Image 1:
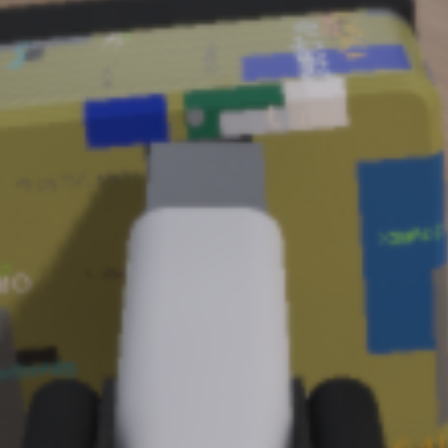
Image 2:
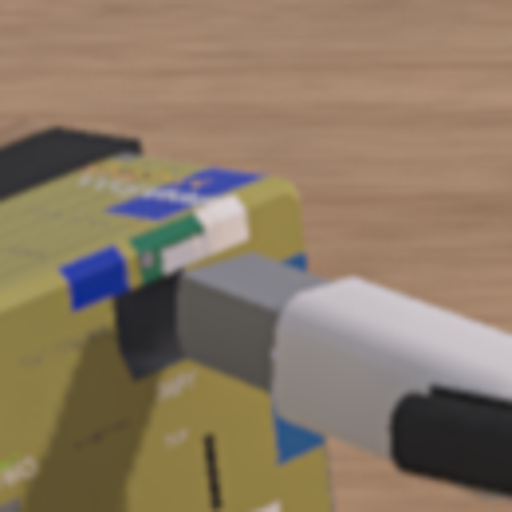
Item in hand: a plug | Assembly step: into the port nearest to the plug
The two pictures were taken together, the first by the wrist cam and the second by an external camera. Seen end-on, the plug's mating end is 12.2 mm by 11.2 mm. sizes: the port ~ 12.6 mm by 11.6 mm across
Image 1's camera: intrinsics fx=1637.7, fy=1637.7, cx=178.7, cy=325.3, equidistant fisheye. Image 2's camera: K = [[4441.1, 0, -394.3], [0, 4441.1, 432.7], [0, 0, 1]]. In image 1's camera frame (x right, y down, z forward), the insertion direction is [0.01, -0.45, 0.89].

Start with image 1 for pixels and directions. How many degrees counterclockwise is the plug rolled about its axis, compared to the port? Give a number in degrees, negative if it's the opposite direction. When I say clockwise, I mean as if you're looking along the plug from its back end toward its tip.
-5
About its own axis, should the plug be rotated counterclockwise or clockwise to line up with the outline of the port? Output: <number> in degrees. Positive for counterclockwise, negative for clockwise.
5
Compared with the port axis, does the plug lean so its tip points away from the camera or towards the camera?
towards
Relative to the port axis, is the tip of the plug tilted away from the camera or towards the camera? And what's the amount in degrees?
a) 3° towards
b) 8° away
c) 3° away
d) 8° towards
d
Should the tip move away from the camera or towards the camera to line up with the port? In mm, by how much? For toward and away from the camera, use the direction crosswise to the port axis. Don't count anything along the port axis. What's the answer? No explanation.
away, 4 mm
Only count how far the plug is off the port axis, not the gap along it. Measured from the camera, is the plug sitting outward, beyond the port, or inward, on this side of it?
Inward
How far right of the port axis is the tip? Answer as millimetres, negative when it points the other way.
0
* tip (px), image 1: (207, 186)
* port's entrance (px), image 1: (202, 185)
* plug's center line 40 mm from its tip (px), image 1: (204, 409)
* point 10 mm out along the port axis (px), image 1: (203, 219)
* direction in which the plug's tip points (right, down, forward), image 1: [0.02, -0.57, 0.82]
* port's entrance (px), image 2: (154, 326)
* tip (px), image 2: (212, 306)
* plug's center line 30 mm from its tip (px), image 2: (399, 379)
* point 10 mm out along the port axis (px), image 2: (213, 338)
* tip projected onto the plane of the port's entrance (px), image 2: (155, 295)
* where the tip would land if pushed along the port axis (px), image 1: (206, 155)
